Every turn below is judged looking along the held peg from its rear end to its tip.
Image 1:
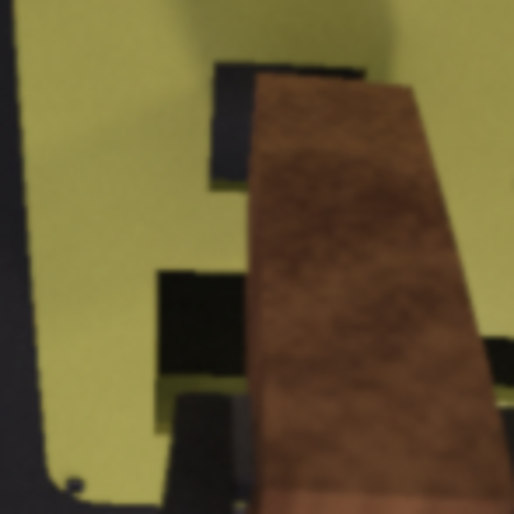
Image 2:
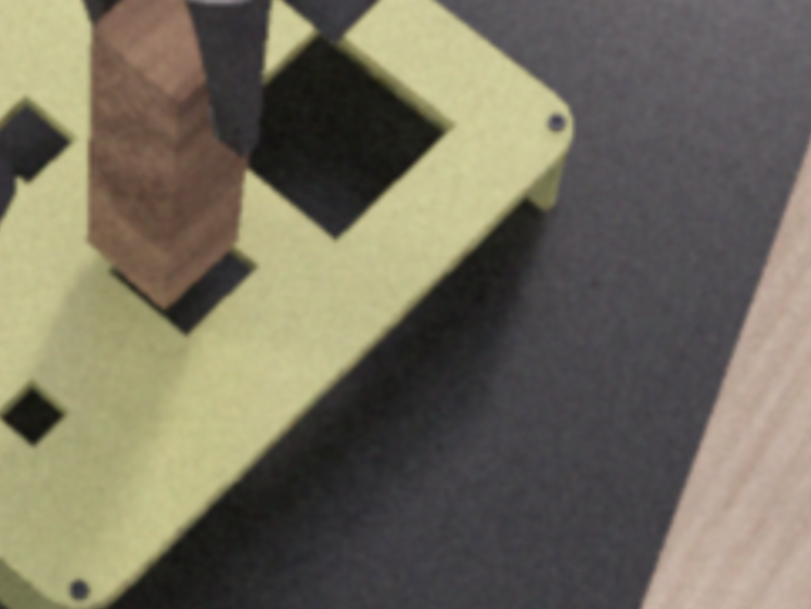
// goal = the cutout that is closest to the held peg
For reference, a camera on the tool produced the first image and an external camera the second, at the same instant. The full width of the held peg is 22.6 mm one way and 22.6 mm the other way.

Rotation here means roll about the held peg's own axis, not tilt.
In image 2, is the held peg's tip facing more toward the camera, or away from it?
Away
